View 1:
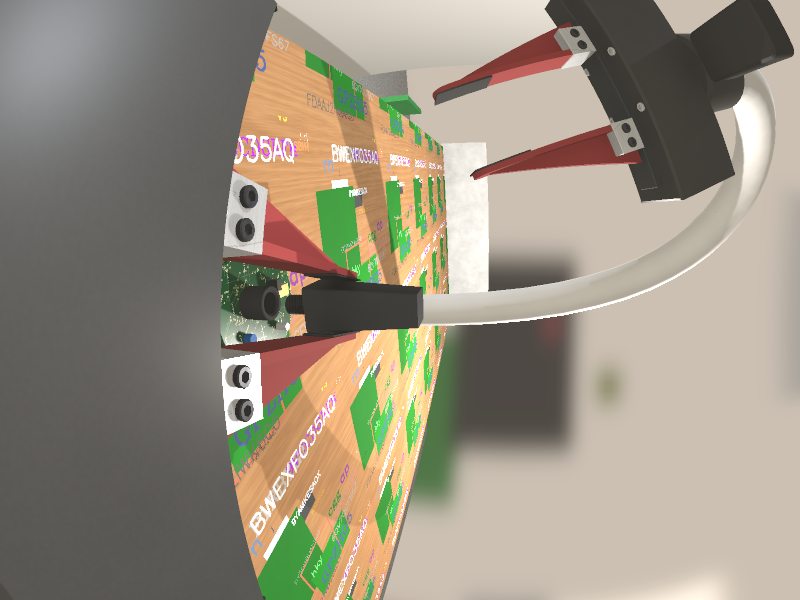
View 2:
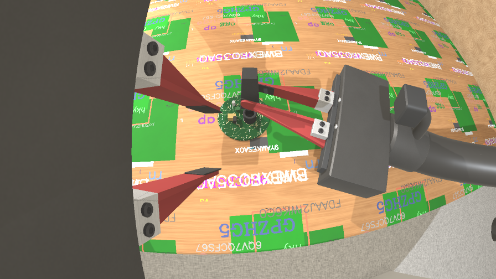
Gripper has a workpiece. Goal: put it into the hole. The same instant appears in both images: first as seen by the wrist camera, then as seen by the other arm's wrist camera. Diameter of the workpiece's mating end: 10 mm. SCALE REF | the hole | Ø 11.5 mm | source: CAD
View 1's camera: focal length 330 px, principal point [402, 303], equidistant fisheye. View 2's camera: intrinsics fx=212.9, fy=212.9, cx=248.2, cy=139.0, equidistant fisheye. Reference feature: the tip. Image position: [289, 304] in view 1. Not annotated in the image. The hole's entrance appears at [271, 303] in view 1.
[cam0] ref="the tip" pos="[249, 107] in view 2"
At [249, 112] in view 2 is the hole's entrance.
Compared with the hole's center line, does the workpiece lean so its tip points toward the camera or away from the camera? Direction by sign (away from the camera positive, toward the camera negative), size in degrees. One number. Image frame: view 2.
0.0
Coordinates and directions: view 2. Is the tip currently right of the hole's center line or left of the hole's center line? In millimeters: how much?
Right, 0.1 mm
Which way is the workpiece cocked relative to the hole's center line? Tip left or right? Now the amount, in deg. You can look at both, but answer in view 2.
0.0°
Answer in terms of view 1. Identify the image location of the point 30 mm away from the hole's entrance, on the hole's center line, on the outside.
[323, 304]
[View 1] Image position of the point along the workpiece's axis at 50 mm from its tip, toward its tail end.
[386, 306]
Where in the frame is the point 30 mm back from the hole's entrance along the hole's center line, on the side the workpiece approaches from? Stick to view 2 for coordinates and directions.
[249, 99]
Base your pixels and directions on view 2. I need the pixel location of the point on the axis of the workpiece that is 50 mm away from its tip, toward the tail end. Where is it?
[249, 82]
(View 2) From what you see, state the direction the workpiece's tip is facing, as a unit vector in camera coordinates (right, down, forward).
[0.01, 0.39, 0.92]
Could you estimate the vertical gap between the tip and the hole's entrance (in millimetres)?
11.3 mm
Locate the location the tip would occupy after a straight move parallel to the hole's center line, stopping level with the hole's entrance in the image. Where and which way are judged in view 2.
[249, 112]
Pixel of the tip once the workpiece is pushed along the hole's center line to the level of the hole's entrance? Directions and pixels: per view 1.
[271, 304]
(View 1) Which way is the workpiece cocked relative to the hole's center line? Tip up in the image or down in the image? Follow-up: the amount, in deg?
0.0°
